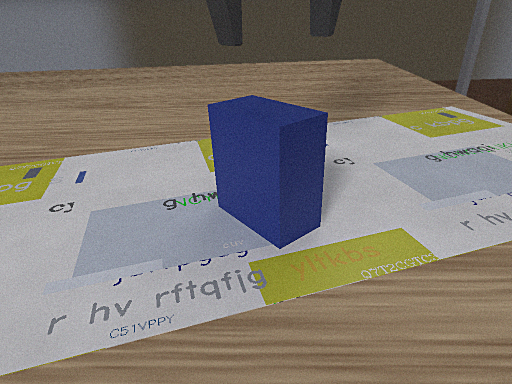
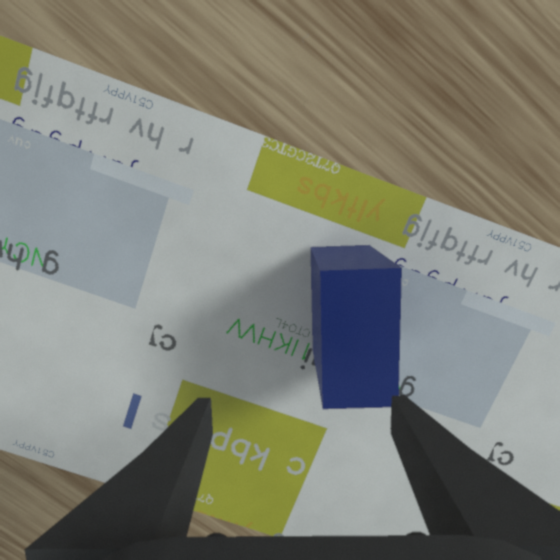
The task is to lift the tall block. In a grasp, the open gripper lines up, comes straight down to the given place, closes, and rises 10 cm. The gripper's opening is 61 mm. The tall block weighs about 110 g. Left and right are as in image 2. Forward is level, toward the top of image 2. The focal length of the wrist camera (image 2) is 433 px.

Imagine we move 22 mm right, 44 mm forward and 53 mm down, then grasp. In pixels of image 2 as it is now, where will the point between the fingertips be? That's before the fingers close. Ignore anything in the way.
[347, 260]

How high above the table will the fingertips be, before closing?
43 mm

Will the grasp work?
Yes.
